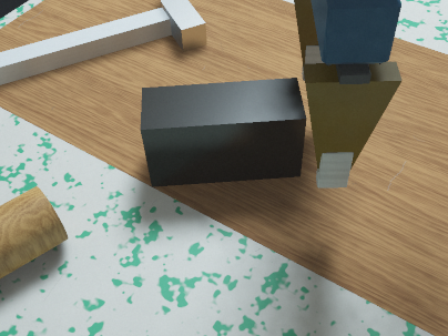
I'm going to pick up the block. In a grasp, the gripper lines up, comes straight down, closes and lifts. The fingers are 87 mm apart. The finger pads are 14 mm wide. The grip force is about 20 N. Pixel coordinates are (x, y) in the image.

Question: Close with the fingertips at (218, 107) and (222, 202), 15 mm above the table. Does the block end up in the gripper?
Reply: Yes
